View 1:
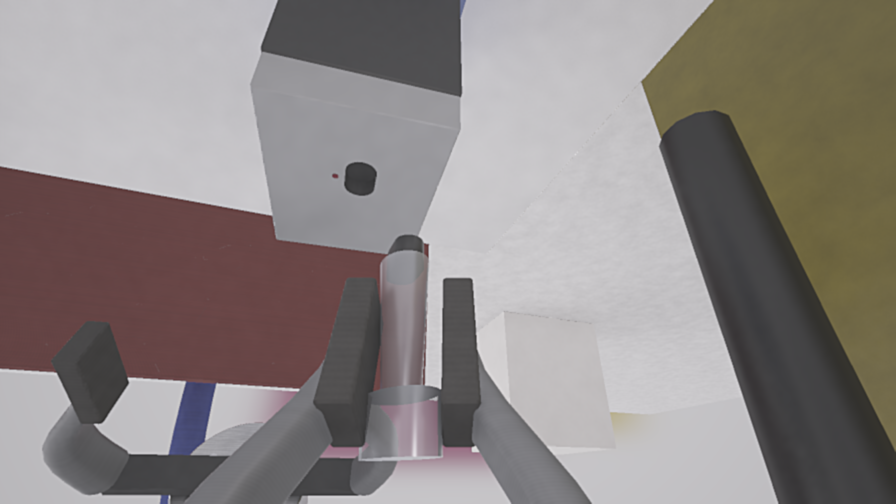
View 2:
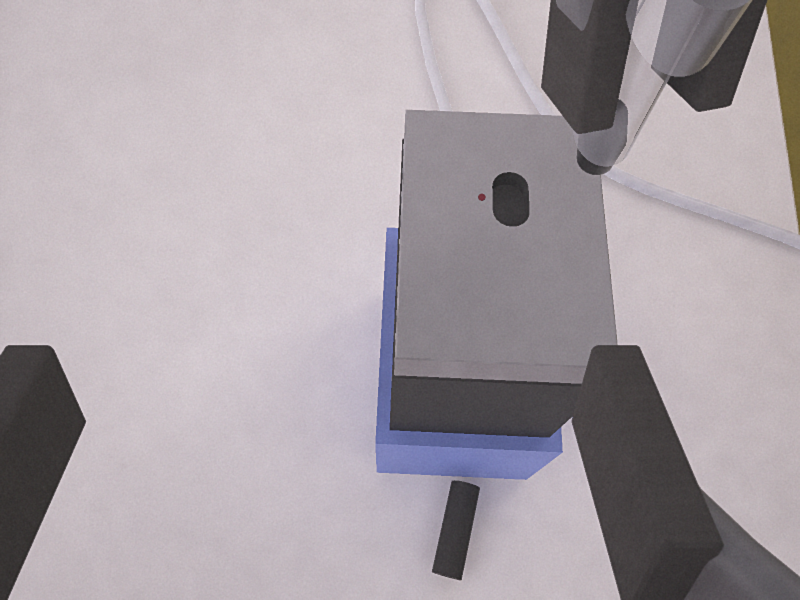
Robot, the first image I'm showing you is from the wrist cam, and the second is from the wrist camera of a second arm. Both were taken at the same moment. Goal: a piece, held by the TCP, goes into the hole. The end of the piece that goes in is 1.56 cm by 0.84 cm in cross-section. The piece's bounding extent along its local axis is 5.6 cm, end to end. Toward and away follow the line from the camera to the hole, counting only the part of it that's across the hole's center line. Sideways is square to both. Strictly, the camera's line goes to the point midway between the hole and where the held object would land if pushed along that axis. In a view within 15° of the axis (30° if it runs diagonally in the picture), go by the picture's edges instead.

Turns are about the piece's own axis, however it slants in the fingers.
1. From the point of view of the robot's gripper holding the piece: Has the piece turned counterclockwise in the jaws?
No
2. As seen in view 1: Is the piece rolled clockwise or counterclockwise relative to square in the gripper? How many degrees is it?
23° clockwise
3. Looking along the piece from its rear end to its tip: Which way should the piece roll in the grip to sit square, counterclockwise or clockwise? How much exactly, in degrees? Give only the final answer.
23° counterclockwise
